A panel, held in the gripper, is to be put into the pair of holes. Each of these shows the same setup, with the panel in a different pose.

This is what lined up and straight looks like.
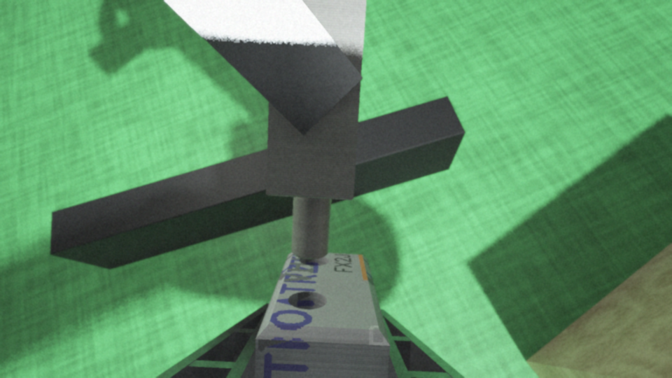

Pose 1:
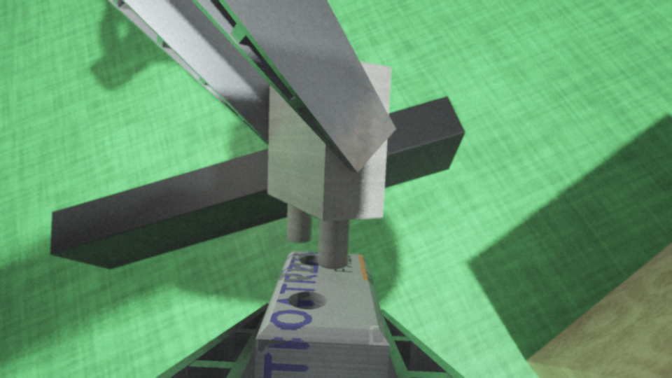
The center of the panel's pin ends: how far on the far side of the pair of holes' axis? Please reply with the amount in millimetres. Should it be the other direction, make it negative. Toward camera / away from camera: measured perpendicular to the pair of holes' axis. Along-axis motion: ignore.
+16
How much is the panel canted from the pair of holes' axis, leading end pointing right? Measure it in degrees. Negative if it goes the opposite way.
+1
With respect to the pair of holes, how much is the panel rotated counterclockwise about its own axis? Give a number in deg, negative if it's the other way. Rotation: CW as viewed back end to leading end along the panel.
+26
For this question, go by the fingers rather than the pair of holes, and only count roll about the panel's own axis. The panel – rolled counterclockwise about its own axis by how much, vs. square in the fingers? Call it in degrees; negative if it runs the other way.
0
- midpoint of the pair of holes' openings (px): (311, 277)
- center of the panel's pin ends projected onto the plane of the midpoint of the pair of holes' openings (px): (313, 258)
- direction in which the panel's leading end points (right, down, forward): [-0.04, 0.99, 0.11]
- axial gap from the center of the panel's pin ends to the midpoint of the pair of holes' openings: 2 mm

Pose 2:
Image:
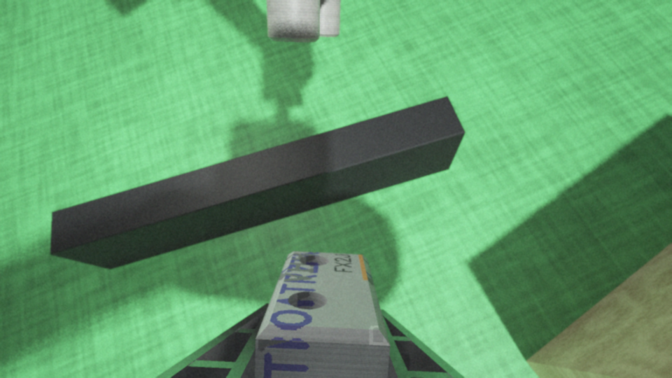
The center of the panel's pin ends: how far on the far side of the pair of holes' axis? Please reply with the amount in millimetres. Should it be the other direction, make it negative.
-18
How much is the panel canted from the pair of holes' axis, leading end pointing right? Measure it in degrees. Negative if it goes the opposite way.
+2
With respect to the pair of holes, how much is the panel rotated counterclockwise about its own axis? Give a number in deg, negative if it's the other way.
-7
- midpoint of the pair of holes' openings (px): (311, 277)
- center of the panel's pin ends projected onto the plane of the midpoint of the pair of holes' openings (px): (298, 308)
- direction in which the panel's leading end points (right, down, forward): [-0.03, 0.91, 0.42]
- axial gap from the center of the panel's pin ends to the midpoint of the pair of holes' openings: 60 mm

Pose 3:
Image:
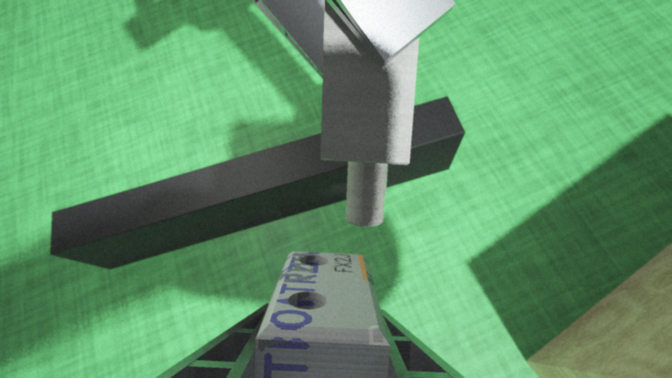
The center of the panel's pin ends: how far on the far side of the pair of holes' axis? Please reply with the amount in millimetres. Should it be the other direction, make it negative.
+1
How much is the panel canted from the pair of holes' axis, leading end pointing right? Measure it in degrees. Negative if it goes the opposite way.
+1
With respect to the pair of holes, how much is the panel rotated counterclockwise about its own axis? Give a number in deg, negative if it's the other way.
-9
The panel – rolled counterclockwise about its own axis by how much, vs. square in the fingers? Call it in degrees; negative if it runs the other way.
-9
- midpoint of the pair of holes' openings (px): (311, 277)
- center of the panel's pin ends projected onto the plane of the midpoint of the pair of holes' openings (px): (363, 279)
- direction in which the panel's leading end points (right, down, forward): [-0.04, 0.98, 0.20]
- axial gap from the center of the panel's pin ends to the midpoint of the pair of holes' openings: 21 mm

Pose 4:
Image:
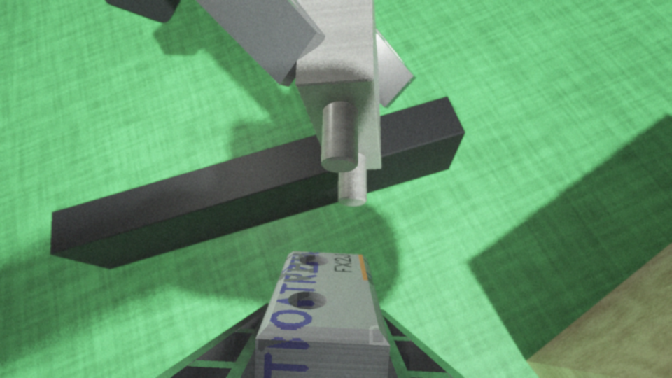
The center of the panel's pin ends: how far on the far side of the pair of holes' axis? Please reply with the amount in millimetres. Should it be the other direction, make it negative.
0
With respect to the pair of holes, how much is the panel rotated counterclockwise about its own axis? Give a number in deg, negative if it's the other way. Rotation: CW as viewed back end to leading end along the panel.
-10
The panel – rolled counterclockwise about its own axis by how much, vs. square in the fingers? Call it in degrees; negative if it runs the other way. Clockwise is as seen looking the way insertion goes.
+27
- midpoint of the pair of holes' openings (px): (311, 277)
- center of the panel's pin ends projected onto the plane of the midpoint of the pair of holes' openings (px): (341, 278)
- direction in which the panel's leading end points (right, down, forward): [-0.02, 0.94, -0.34]
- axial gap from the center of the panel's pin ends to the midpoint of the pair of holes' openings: 26 mm

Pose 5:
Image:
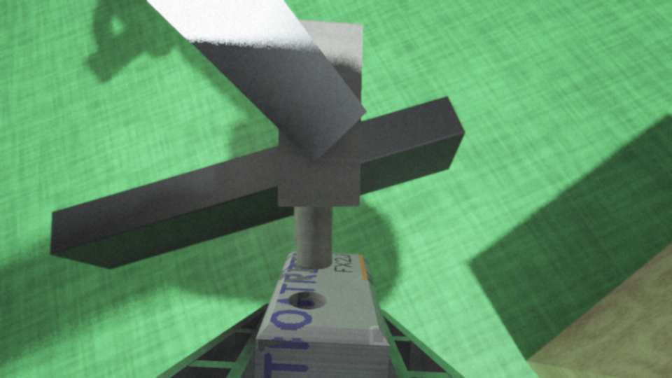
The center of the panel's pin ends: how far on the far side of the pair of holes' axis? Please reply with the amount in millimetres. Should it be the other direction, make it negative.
+2
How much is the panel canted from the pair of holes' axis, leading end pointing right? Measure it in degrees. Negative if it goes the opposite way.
+2
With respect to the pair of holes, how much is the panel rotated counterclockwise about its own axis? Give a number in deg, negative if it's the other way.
+7
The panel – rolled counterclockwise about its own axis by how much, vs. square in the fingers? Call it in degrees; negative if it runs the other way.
0
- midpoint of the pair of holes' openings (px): (311, 277)
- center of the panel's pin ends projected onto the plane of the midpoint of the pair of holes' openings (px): (309, 274)
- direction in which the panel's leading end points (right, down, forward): [-0.01, 1.00, 0.03]
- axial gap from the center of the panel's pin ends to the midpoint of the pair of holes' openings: 6 mm

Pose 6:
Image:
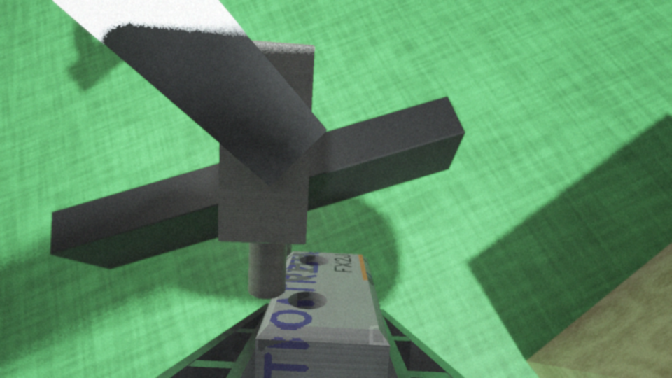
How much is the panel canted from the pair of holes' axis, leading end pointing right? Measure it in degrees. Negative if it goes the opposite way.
0
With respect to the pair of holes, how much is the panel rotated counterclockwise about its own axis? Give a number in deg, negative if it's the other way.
+4
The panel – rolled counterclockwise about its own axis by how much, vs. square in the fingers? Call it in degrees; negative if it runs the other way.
-6
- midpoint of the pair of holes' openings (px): (311, 277)
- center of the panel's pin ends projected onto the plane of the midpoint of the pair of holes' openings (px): (272, 276)
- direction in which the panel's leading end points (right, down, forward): [-0.06, 0.99, 0.15]
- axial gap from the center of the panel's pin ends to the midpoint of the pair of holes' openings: 2 mm

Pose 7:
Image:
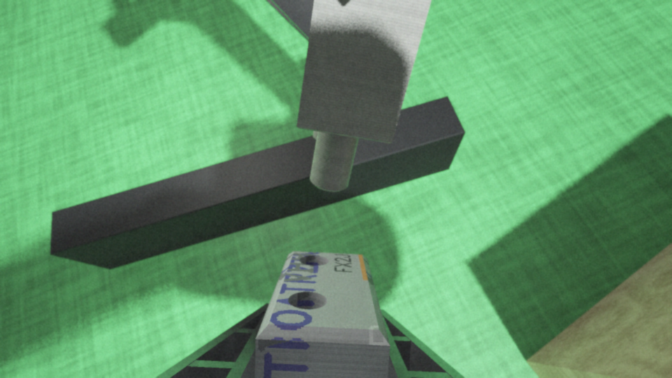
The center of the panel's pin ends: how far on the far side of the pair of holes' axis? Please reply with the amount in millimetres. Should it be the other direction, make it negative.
-2
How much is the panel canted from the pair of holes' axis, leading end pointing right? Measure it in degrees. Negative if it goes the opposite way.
-7
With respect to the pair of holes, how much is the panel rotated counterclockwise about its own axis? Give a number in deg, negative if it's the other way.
+4
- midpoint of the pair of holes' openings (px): (311, 277)
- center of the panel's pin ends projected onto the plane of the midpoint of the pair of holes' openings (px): (321, 281)
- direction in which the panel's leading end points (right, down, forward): [-0.18, 0.87, 0.46]
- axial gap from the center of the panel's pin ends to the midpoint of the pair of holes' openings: 34 mm
